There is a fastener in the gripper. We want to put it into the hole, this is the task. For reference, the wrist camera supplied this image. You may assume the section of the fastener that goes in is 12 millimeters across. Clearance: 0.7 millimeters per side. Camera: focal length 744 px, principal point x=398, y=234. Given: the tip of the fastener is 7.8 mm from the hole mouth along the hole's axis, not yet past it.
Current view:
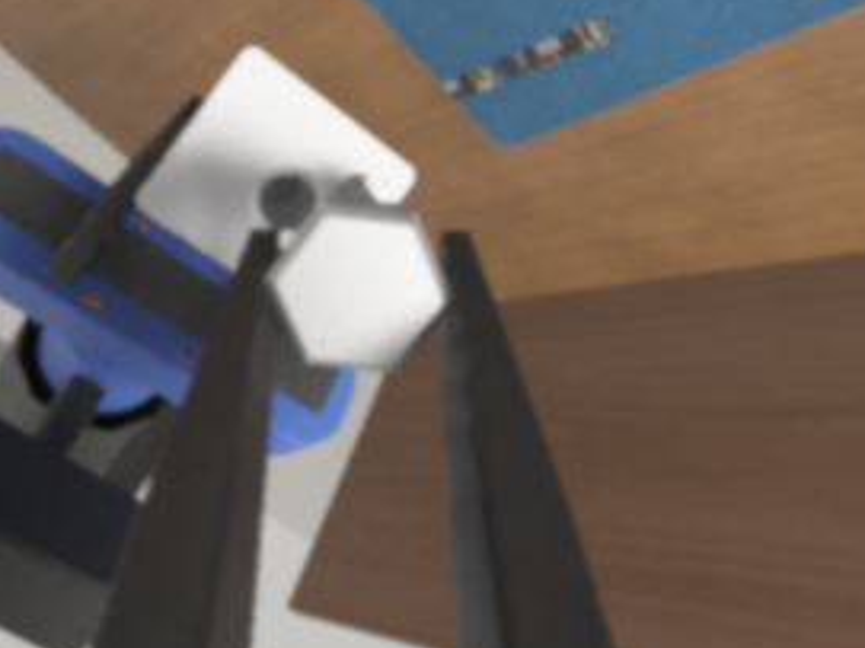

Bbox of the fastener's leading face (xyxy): [334, 172, 387, 224]
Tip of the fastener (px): x=361, y=198
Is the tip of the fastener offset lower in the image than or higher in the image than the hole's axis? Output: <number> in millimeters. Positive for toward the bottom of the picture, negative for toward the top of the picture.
-2
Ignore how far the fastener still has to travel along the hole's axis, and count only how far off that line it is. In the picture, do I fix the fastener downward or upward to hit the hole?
Fix it downward in the picture.
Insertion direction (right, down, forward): [-0.22, -0.18, 0.96]
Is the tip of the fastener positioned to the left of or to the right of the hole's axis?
Right
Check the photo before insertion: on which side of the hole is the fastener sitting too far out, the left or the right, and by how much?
The right, 15 mm
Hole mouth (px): x=289, y=204
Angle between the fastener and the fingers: 34 deg
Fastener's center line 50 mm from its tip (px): x=360, y=243
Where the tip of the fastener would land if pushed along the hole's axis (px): x=355, y=193
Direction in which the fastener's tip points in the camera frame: [-0.05, -0.18, 0.98]
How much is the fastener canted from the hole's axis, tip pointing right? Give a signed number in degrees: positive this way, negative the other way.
10
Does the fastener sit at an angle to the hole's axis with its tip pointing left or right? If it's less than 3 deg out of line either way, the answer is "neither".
Right
